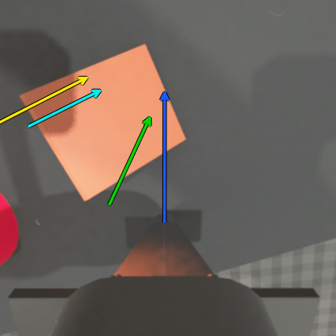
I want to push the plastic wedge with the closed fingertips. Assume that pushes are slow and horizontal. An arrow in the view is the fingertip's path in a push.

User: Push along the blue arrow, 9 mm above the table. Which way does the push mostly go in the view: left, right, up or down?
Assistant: up

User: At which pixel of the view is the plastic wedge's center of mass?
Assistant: (104, 125)

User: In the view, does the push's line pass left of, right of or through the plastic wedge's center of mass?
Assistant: Right of it

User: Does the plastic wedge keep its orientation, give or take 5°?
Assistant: No
